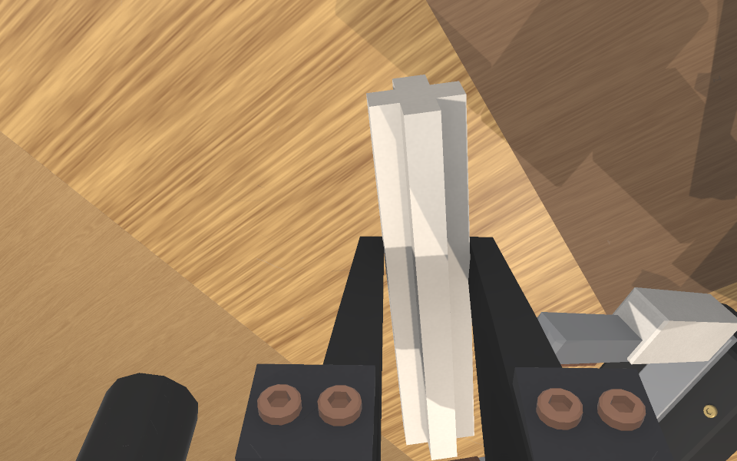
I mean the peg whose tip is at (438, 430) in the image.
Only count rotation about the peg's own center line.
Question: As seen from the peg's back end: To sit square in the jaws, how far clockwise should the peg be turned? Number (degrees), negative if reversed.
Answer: 7
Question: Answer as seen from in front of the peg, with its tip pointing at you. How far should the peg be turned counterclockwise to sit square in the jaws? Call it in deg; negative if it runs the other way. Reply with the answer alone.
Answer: 7
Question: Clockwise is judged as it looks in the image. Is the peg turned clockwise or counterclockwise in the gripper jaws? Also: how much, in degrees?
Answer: 7° counterclockwise
